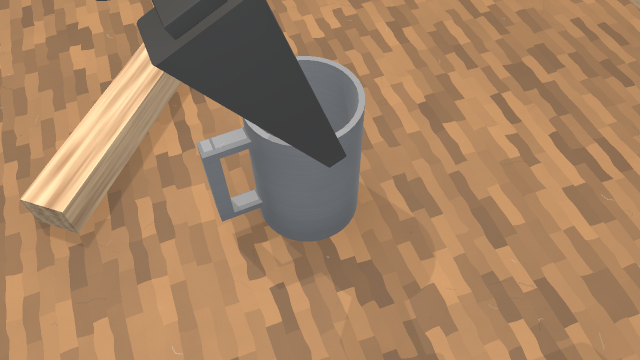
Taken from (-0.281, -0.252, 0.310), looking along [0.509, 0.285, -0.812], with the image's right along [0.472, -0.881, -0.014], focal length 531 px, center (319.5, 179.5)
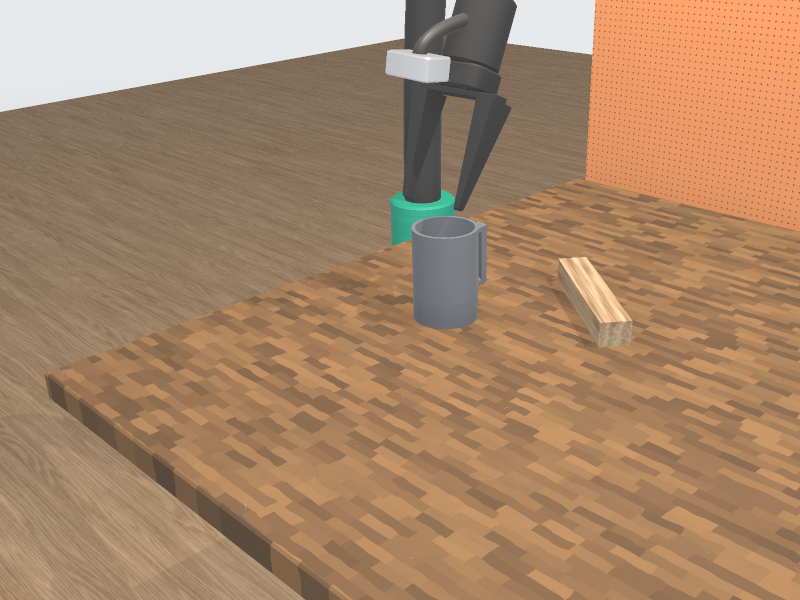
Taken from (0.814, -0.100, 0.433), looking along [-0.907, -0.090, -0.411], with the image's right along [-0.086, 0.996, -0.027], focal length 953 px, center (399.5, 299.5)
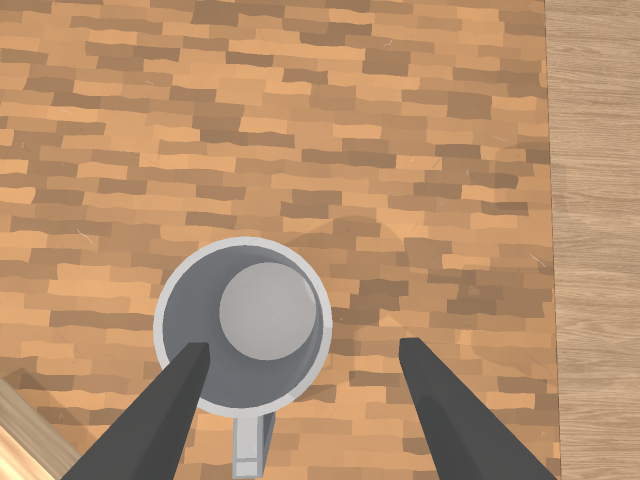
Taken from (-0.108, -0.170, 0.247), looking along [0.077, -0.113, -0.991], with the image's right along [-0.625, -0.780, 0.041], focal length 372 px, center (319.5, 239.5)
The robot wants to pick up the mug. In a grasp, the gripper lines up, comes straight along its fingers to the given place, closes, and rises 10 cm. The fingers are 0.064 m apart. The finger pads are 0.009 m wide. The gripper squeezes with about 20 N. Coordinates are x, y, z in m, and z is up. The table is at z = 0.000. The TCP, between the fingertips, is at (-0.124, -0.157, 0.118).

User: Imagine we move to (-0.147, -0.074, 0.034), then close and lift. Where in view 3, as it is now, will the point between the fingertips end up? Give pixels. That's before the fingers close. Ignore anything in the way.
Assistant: (208, 460)

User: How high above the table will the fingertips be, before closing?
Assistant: 0.034 m

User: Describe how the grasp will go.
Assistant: The fingers miss it, and close on air.
